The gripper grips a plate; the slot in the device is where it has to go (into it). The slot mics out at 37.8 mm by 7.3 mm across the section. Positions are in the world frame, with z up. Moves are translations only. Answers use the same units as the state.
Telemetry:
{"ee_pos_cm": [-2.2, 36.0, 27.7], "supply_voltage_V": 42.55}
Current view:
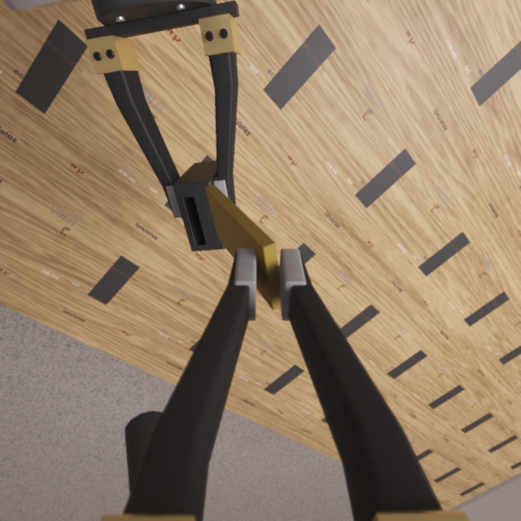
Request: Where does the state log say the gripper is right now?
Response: [-2.2, 36.0, 27.7]
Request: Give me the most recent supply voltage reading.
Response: 42.55 V
